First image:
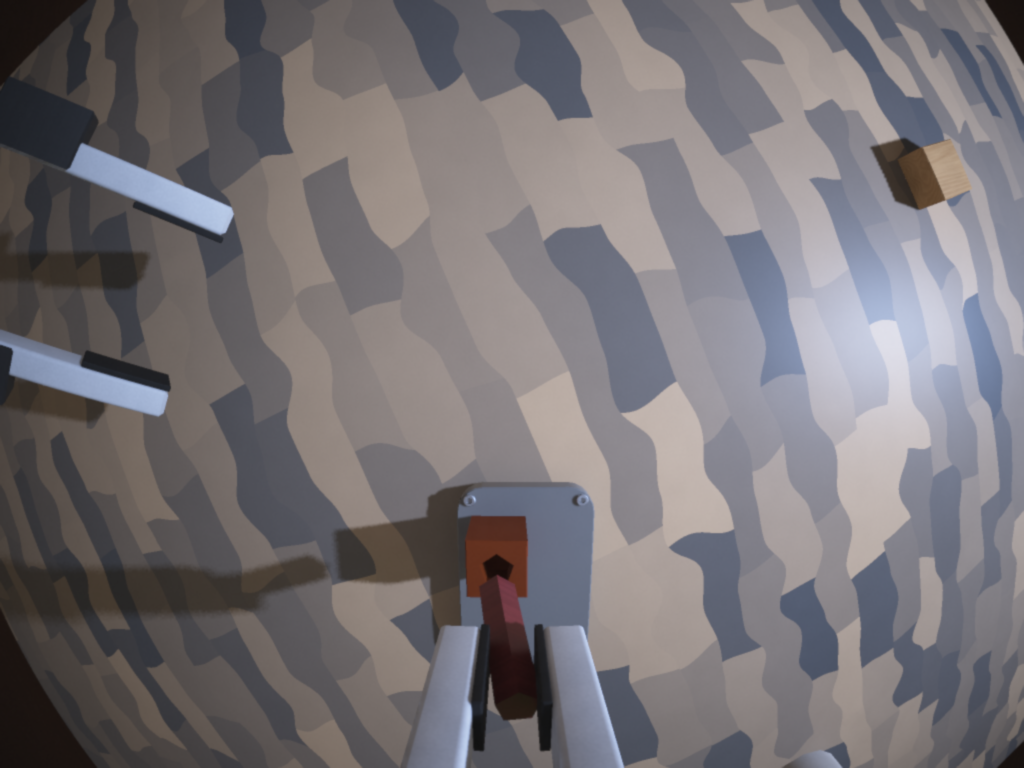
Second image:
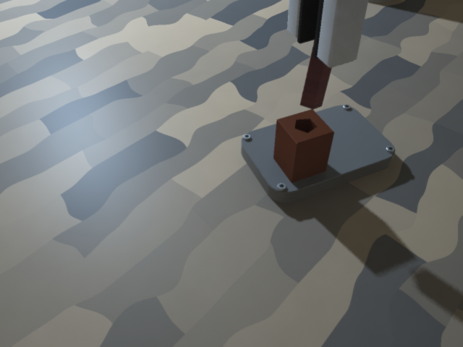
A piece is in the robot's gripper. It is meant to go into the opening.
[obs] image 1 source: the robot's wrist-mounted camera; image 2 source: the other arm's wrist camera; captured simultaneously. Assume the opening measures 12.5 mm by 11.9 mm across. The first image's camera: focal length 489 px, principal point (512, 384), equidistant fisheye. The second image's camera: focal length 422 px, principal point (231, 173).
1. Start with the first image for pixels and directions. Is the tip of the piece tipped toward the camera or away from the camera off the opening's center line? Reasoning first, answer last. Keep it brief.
If it were straight, the piece would be seen about 26° from end-on
It's seen about 37° from end-on
Its back end leans 37 - 26 = 11° away from the camera, so its tip points toward the camera
=> toward
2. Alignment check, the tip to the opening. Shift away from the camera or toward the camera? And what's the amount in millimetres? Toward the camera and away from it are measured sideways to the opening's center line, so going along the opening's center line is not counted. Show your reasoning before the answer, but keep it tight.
The first image: tip at (496, 589), opening at (496, 570)
The second image: tip at (309, 104), opening at (305, 125)
Let g be the gap along the axis, d the offset away from the first image's camera, and s the offset to the right in the first image
s ≈ 0.6 mm
In the first image it looks 6.7 mm out along the axis: 0.4 g + 0.91 d = 6.7
In the second image it looks 11.2 mm out along the axis: 0.78 g + 0.33 d + 0.54 s = 11.2
Solving: g = 13.3 mm, d = 1.5 mm
=> toward, 1.5 mm
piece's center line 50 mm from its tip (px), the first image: (517, 700)
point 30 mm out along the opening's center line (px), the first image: (493, 609)
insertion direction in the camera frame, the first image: [0.00, -0.03, 1.00]
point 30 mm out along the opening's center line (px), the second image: (312, 78)
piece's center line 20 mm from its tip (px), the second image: (318, 67)
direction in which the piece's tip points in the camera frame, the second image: [-0.11, 0.81, 0.57]
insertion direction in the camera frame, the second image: [0.01, 0.69, 0.72]
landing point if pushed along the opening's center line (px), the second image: (306, 124)
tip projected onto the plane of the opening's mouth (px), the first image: (498, 573)
